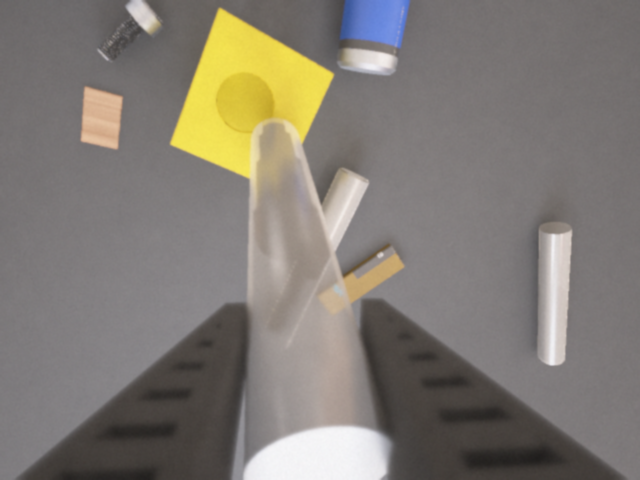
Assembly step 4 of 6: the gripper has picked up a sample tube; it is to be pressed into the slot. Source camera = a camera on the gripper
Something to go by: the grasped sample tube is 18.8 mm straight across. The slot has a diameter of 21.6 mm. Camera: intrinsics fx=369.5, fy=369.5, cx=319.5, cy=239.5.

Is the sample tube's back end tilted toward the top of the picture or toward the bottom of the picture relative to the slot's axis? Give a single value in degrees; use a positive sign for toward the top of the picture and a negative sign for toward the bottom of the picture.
-11

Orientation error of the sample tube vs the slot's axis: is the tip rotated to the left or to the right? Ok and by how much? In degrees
3 deg right

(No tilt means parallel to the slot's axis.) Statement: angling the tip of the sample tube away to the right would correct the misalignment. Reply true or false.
false

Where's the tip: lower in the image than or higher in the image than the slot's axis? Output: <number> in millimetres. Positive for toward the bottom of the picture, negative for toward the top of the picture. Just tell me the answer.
13.9

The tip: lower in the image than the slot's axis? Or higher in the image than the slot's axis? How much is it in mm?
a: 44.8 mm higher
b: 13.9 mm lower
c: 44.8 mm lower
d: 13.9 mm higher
b

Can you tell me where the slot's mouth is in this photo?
[245, 103]

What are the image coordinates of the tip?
[275, 141]

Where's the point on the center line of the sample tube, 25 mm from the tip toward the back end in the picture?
[279, 167]

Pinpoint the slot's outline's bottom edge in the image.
[248, 133]

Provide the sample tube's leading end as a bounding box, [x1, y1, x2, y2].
[253, 119, 297, 162]

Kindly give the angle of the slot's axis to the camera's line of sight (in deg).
3

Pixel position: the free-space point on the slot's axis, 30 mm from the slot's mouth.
[247, 108]

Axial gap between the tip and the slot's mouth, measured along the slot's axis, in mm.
Can't tell exactly from nearly end-on: about 0 to 14 mm. A side view would help.

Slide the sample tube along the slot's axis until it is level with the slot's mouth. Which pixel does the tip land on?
[274, 140]
